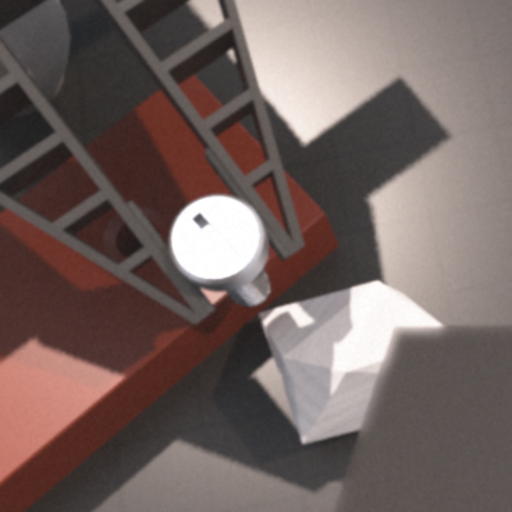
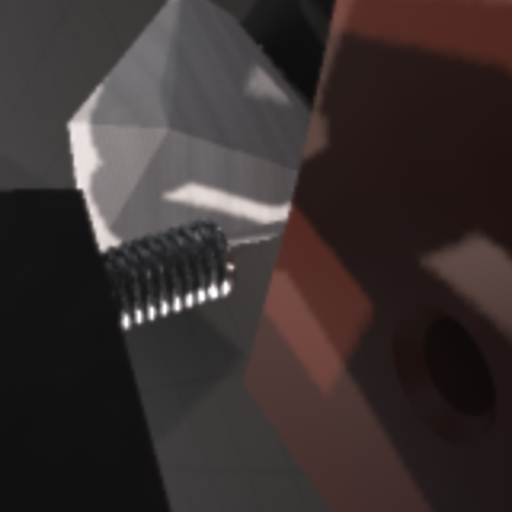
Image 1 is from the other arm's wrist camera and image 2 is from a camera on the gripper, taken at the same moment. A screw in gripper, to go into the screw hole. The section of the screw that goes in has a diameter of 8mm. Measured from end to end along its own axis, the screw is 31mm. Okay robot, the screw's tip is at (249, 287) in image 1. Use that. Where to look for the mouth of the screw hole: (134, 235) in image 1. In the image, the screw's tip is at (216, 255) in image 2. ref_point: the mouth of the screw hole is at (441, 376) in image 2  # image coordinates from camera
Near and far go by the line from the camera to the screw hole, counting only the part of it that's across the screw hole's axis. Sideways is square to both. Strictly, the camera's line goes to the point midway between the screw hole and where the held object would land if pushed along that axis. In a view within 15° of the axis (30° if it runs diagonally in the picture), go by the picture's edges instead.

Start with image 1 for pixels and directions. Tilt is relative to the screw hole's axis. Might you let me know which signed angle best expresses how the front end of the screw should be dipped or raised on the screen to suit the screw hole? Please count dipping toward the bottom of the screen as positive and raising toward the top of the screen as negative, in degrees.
+2.7°

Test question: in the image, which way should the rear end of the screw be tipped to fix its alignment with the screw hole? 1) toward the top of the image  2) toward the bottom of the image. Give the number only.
1
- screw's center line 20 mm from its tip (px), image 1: (229, 257)
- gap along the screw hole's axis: 4.2 mm

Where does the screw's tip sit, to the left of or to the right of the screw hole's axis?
right

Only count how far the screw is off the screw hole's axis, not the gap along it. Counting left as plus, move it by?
24.3 mm
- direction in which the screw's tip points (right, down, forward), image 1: [-0.03, 0.27, 0.96]

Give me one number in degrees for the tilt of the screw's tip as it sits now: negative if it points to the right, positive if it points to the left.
+2.7°

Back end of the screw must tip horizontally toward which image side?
Left
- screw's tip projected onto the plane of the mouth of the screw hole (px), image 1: (254, 293)
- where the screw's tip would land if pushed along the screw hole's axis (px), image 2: (253, 240)
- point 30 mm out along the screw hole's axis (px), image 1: (78, 174)

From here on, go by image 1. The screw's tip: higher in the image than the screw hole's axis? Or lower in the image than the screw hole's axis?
lower

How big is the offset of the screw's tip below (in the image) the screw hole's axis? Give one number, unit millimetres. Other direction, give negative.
12.1
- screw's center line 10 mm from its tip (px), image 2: (121, 286)

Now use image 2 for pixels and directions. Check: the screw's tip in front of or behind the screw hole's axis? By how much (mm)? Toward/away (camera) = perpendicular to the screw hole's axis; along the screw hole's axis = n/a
20.4 mm behind
